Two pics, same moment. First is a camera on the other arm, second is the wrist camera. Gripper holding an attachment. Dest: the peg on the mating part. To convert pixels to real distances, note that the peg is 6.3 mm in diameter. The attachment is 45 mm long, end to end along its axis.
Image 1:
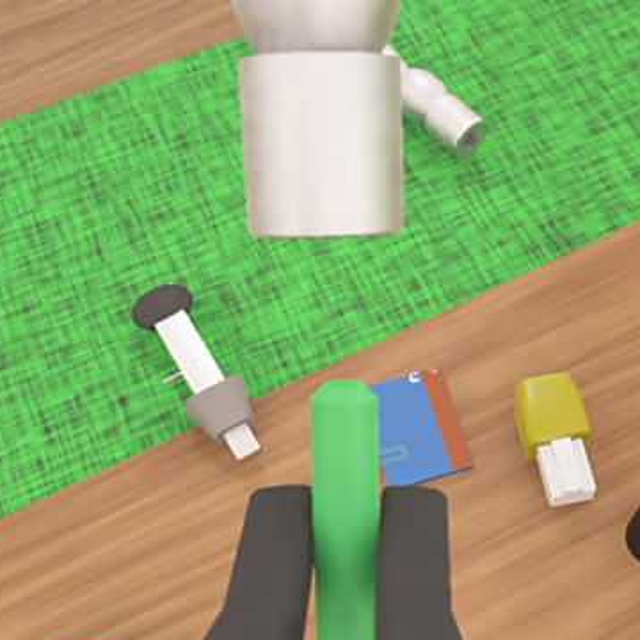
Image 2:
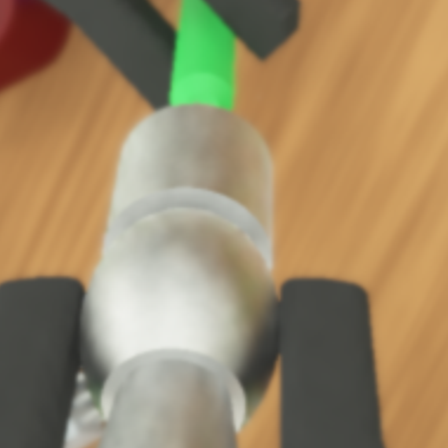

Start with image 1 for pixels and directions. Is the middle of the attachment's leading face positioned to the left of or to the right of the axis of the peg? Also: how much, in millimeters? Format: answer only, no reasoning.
left, 1 mm
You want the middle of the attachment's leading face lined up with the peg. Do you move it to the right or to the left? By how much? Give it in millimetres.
right, 1 mm
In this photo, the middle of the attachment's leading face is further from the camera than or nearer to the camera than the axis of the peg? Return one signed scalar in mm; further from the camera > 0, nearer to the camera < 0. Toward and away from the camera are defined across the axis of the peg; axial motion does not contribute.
-1
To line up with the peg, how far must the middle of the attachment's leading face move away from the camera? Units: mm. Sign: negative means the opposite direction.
+1
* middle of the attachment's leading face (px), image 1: (326, 232)
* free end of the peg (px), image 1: (343, 383)
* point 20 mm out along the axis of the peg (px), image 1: (340, 160)
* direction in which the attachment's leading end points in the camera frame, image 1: [0.02, 0.97, 0.26]
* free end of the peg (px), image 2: (201, 107)
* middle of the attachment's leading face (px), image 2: (196, 169)
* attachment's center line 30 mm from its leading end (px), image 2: (175, 385)
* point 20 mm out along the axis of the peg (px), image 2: (193, 223)
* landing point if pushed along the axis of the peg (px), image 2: (201, 93)
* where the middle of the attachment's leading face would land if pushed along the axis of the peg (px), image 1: (329, 385)
